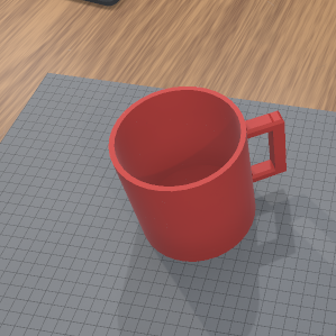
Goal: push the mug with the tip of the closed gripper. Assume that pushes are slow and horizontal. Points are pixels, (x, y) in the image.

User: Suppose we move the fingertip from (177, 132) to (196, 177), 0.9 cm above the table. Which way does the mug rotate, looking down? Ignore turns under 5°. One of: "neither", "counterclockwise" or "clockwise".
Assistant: neither
